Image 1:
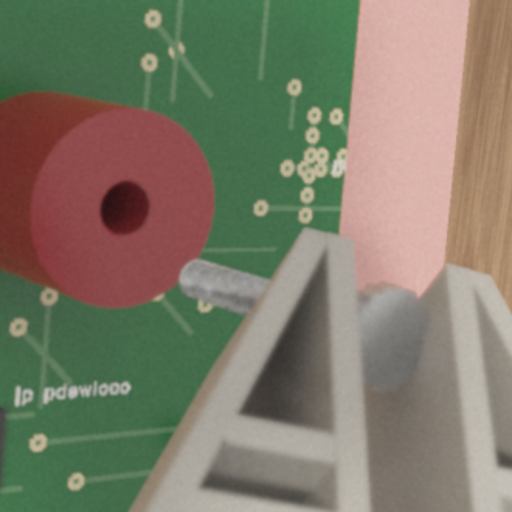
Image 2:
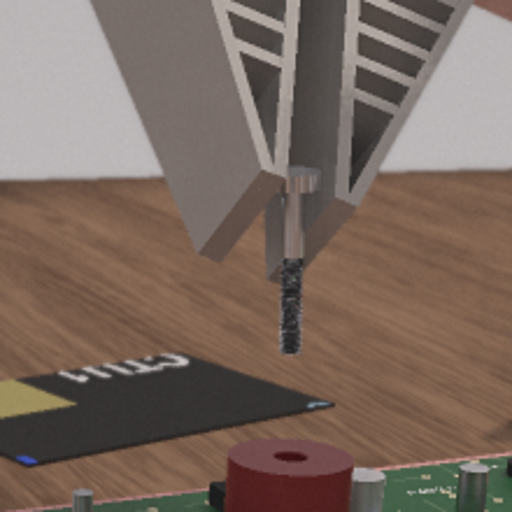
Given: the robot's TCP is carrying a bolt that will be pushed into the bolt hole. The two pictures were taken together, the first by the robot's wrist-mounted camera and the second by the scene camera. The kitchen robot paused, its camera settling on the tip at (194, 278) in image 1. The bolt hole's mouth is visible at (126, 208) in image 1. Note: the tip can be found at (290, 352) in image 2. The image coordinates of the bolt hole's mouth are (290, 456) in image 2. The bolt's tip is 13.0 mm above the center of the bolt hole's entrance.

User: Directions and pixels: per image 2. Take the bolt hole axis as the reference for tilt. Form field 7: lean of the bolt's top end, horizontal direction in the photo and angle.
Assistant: Left, 2.6°

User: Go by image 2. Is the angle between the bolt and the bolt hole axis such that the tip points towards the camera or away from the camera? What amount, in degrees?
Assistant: away, 1.5°

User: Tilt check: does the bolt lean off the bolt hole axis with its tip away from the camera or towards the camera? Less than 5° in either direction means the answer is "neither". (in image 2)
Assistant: neither

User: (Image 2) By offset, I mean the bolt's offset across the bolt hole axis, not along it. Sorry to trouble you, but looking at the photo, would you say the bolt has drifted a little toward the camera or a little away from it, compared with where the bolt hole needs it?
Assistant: away

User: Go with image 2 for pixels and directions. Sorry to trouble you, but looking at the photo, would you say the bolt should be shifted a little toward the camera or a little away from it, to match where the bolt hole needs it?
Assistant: toward
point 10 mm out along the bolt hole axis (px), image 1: (188, 227)
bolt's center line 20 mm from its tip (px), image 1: (360, 329)
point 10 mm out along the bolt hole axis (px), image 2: (296, 382)
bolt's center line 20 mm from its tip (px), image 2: (293, 197)
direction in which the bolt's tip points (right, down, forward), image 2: [0.00, 0.90, 0.43]
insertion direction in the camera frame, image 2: [-0.05, 0.91, 0.41]
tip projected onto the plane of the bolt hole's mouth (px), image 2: (283, 448)
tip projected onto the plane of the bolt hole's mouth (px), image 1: (113, 251)

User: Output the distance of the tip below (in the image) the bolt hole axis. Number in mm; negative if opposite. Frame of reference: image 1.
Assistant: 3.6

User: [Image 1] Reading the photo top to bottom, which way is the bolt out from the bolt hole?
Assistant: Toward the bottom

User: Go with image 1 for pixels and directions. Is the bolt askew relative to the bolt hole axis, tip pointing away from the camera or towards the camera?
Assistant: towards
